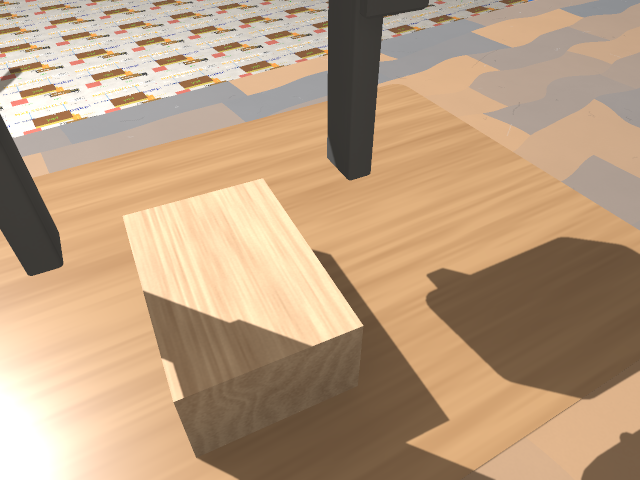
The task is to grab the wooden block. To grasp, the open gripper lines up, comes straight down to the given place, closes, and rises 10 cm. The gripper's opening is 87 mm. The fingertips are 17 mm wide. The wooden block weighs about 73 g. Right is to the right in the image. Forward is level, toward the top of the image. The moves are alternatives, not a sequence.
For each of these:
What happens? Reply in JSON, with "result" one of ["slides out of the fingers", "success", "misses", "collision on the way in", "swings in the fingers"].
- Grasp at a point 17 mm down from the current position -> {"result": "success"}
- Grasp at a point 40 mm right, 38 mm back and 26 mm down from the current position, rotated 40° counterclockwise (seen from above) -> {"result": "slides out of the fingers"}
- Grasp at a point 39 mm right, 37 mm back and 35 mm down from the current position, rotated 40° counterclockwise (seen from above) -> {"result": "slides out of the fingers"}
